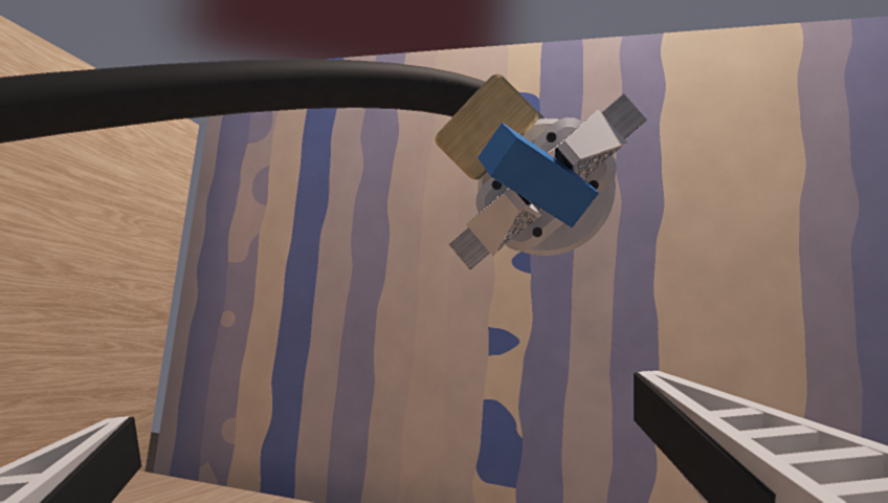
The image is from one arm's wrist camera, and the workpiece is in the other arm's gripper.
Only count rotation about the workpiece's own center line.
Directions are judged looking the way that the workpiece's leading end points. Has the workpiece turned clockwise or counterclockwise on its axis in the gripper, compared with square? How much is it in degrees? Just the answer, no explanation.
15° clockwise

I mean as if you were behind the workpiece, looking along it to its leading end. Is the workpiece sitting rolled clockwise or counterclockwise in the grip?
Clockwise

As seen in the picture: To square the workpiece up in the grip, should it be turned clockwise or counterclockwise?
Clockwise
